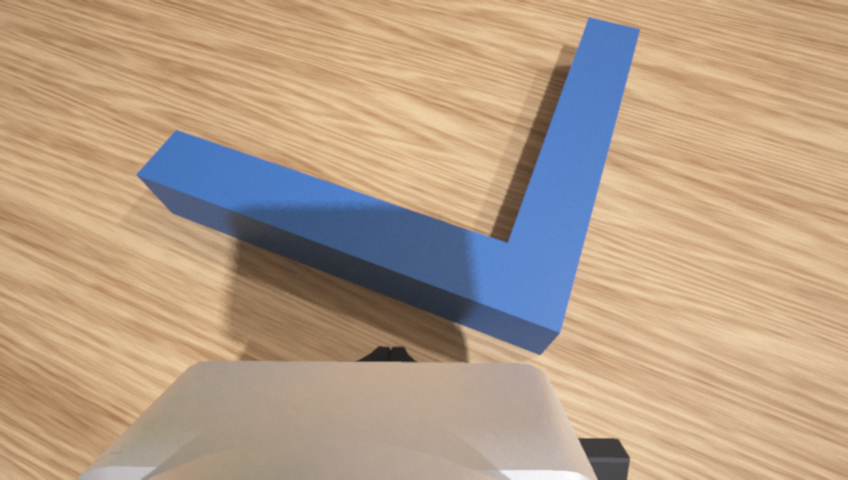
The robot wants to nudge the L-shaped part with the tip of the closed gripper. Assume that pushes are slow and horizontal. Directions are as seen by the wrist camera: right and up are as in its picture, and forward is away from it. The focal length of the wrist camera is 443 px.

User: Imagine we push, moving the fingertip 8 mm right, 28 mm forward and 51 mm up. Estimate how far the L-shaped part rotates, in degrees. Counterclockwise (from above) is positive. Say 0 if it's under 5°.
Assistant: -10
